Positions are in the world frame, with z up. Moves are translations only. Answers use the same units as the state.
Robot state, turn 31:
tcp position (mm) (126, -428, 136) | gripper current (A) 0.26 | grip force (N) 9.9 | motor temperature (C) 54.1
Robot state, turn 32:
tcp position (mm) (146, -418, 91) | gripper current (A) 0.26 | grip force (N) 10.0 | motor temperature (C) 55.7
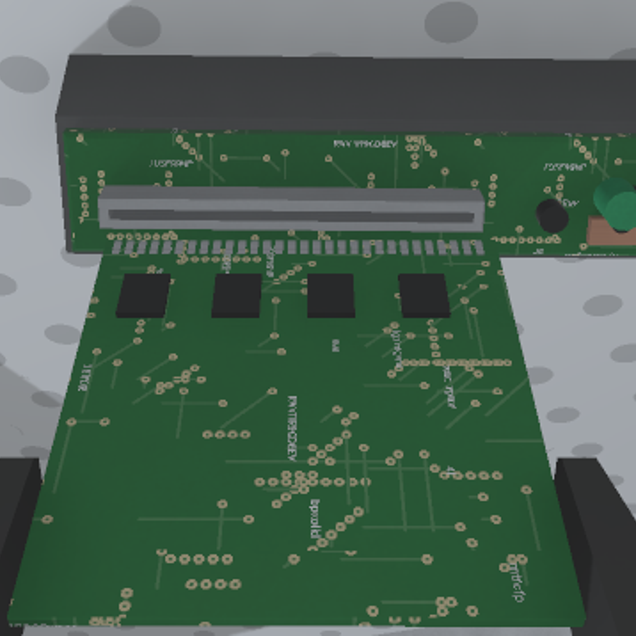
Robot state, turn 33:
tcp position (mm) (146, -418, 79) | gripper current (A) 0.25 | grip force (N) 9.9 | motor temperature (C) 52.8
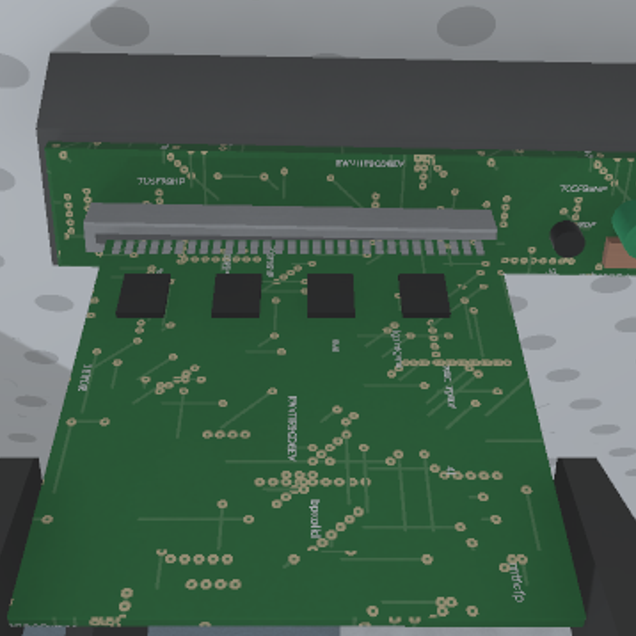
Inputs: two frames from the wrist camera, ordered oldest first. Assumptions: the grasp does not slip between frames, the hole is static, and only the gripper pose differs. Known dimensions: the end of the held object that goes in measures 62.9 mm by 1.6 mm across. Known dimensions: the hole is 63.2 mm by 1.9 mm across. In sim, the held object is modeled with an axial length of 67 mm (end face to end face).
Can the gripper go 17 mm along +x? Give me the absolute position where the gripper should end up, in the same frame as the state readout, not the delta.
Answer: (163, -418, 79)
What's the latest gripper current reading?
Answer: 0.25 A
